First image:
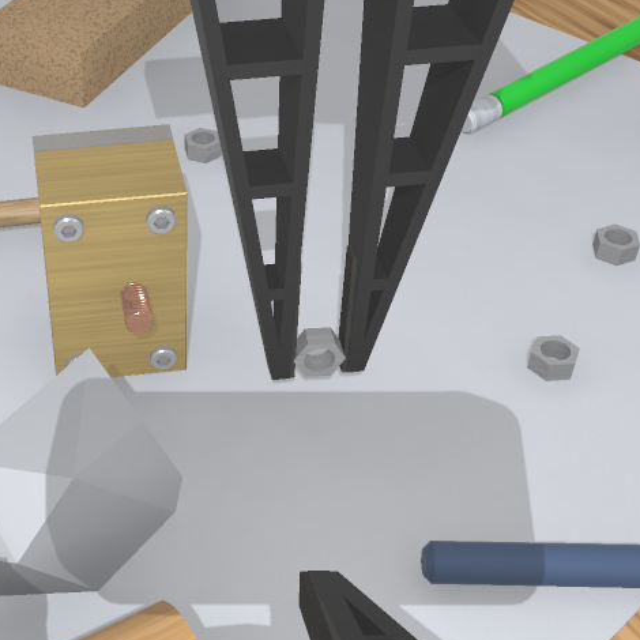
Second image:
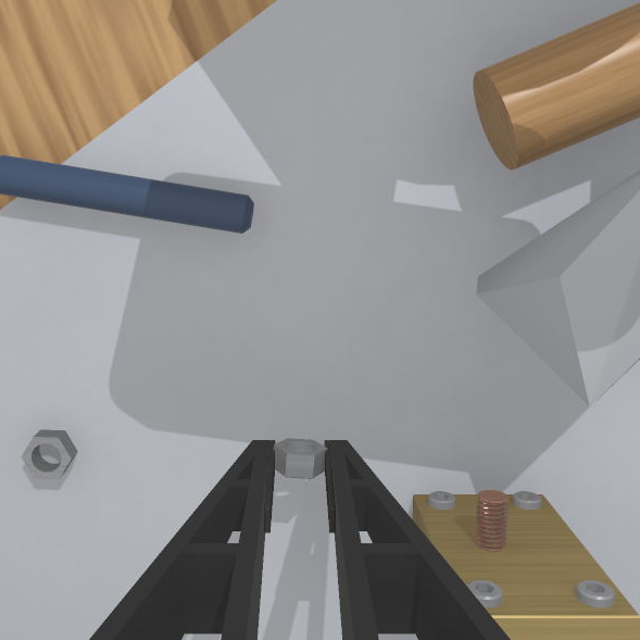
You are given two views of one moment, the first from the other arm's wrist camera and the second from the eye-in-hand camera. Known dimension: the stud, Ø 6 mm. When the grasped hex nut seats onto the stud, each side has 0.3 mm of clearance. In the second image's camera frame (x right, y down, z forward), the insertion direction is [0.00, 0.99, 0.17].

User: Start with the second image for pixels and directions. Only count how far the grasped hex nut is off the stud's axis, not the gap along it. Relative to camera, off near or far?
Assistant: Far
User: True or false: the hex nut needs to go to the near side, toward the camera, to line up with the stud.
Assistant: True
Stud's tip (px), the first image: (139, 323)
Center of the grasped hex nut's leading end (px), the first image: (315, 343)
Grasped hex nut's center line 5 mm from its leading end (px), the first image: (319, 359)
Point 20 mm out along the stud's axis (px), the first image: (151, 389)
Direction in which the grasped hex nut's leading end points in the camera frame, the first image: [-0.04, -0.69, 0.73]
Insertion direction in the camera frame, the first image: [-0.11, -0.67, 0.73]
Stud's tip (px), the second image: (493, 495)
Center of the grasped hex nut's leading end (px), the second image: (298, 470)
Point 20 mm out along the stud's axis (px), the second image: (497, 396)
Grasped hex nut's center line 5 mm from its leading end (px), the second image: (300, 446)
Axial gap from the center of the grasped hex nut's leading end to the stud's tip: 1.5 mm
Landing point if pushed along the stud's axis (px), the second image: (298, 477)
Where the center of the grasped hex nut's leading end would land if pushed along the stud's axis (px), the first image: (314, 339)
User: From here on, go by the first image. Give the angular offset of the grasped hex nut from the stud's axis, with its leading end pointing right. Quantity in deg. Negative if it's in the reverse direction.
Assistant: +4
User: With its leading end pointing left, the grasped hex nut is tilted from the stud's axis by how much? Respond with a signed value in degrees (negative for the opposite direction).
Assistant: -4
